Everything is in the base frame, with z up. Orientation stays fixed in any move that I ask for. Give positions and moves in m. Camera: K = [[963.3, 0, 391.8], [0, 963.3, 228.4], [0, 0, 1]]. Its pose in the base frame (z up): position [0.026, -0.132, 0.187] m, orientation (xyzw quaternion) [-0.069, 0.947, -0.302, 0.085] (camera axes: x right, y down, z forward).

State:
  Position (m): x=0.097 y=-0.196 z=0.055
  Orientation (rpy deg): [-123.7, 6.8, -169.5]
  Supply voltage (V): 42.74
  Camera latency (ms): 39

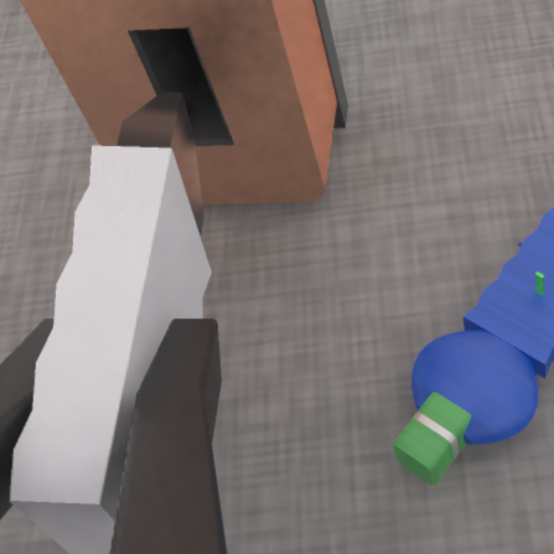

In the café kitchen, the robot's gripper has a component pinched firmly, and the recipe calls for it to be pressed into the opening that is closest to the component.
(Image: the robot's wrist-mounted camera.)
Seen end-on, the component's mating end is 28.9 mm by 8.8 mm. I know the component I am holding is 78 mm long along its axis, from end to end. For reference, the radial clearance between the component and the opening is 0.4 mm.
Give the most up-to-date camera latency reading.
39 ms
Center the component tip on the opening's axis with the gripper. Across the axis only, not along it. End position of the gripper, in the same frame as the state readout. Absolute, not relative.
x=0.097 y=-0.196 z=0.055
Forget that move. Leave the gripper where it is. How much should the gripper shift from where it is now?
x=0.000 y=0.000 z=0.000
